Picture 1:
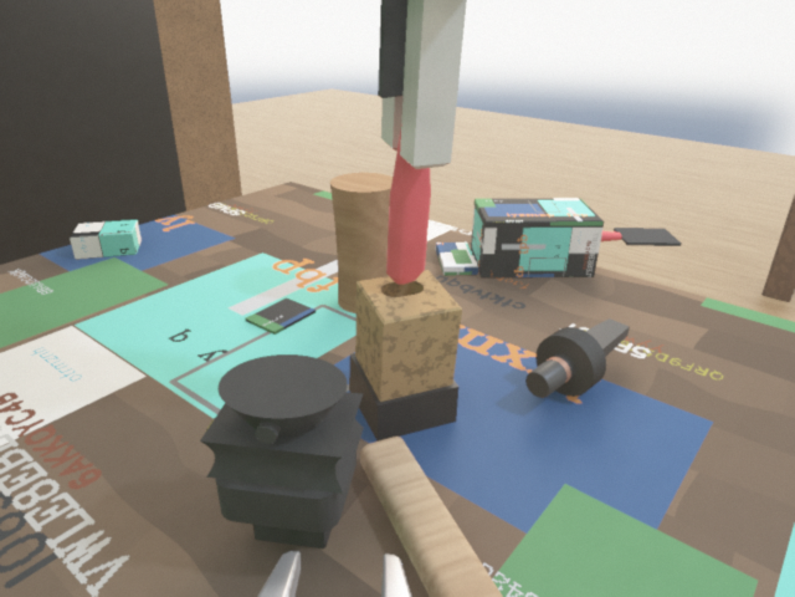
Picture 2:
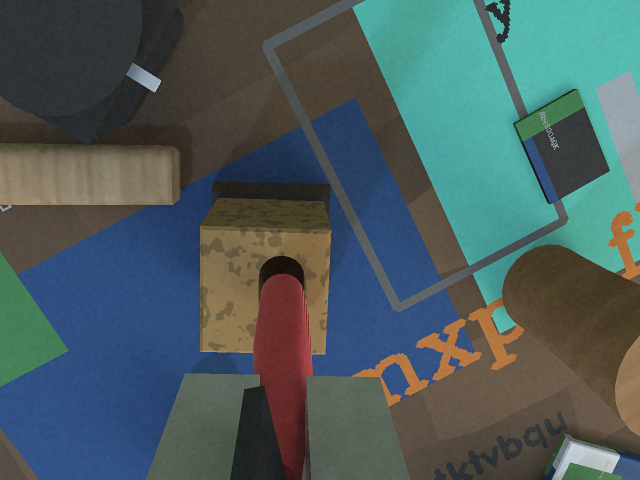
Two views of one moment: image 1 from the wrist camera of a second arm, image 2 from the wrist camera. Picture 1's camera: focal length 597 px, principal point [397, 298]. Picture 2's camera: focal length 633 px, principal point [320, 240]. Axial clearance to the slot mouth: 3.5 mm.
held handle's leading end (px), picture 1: [405, 279]
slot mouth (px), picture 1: [402, 288]
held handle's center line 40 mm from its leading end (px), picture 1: [411, 184]
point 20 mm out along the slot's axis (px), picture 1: [405, 244]
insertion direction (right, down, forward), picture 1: [-0.05, 0.84, 0.54]
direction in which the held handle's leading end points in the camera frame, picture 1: [-0.05, 0.84, 0.54]
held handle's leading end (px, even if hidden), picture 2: [285, 301]
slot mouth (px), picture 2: [281, 290]
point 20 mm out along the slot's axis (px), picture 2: [279, 320]
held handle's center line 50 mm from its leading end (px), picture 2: [282, 403]
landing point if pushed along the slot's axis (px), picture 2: [285, 296]
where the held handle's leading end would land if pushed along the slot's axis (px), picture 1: [404, 286]
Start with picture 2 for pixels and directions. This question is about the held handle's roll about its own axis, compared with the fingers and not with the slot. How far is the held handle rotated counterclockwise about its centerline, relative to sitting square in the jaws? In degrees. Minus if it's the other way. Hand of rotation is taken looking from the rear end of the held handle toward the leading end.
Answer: 14
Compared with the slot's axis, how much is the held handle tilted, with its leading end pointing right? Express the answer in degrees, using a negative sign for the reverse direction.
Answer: 0
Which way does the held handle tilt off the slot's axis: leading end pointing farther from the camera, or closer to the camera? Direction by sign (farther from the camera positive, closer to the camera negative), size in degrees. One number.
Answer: 0
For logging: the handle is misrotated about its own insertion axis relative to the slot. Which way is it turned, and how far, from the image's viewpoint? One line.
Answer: counterclockwise 14 degrees
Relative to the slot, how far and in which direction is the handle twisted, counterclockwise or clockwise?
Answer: It's twisted 14° counterclockwise.
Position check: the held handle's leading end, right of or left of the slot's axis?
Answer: right
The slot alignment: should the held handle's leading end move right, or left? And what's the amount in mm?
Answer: left, 1 mm
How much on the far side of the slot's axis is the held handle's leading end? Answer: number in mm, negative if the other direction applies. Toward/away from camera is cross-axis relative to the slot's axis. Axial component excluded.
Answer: 1
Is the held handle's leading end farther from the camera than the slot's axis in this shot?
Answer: yes
